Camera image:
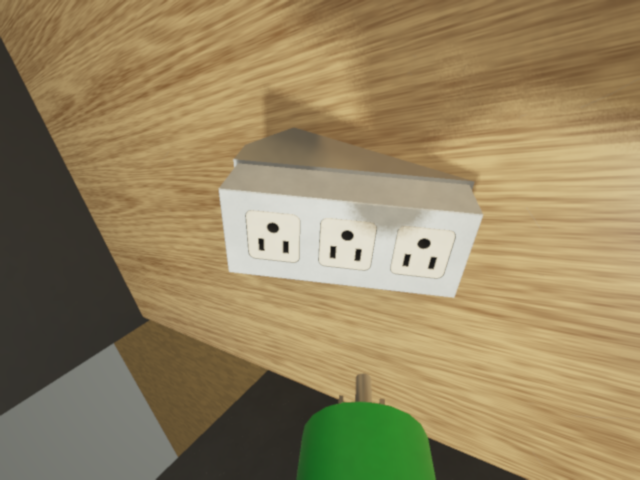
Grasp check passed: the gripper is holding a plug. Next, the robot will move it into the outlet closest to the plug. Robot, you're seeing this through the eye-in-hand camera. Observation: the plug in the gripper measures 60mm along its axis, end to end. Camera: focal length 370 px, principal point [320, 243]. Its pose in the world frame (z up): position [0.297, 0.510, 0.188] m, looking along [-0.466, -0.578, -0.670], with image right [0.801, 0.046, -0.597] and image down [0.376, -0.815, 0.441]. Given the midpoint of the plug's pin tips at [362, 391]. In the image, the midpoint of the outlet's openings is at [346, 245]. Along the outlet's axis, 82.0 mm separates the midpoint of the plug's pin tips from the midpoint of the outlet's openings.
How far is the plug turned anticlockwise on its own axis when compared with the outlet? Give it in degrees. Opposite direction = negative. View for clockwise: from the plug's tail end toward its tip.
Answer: +3

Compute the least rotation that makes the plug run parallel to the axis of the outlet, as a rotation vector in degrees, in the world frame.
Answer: [7, -1, -4]

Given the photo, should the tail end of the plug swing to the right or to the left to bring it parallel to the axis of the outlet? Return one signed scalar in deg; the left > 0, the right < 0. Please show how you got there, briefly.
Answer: Tip at [362, 391]
20 mm back along its center line: [363, 453]
If it were straight, that would be at [360, 458]
The difference has a component of 2.4 px to the right
At about 3.83 px/mm, that's 2.4 / 3.83 = 0.6 mm
Its tail end leans asin(0.6 / 20) = 2° that way, so its tip points to the left
Final answer: +2

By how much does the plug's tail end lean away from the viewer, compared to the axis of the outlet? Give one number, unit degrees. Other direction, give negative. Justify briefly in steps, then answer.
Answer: If it were straight, the plug would be seen about 56° from end-on
It's seen about 49° from end-on
Its tail end leans 56 - 49 = 7° toward the viewer, so its tip points away from the viewer
Final answer: -7

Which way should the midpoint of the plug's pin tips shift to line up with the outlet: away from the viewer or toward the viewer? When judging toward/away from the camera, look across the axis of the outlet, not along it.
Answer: Away

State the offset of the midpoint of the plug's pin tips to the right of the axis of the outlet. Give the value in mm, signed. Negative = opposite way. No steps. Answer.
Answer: +9.7

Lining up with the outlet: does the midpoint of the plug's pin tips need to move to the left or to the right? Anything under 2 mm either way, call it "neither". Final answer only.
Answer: Left

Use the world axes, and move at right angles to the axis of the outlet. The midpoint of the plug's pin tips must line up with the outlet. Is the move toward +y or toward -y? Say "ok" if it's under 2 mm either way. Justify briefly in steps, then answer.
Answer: Move to the right ≈ -9.7 mm, along [0.87, 0.05, -0.50]
Move away from the viewer ≈ 3.0 mm, along [0.04, -1.00, -0.02]
y: -9.7 × 0.05 + 3.0 × -1.0 = -3.5 mm
Final answer: -y

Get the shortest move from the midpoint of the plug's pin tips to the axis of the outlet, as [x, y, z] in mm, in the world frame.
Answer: [-8.3, -3.5, 4.8]

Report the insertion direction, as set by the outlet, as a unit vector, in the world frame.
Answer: [-0.50, 0.00, -0.87]

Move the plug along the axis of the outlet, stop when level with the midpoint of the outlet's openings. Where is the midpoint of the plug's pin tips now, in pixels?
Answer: [366, 241]

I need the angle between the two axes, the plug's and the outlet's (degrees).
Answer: 8
